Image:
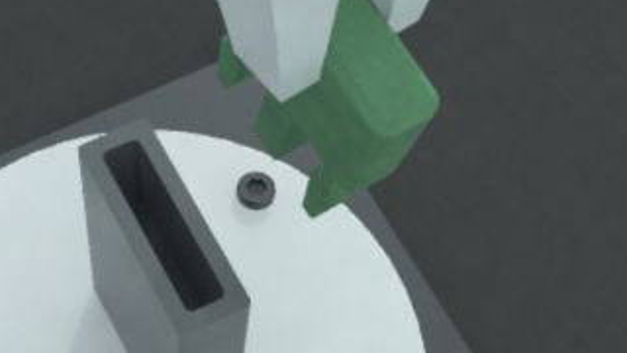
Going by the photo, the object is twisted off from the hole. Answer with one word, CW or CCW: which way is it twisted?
CCW

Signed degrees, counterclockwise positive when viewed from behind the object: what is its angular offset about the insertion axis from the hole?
+5

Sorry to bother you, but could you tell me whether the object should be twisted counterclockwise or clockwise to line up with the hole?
Clockwise

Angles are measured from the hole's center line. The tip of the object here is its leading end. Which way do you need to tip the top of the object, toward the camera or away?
away

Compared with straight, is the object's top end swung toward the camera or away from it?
The top end is swung toward the camera.

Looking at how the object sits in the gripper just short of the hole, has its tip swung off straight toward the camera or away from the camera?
Its tip has swung 8° away from the camera.

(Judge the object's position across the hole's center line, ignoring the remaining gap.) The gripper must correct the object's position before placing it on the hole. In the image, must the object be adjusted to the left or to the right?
To the left

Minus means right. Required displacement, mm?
14 mm

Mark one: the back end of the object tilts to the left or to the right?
right

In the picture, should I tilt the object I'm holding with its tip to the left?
No

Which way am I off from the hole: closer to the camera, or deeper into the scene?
Deeper into the scene.
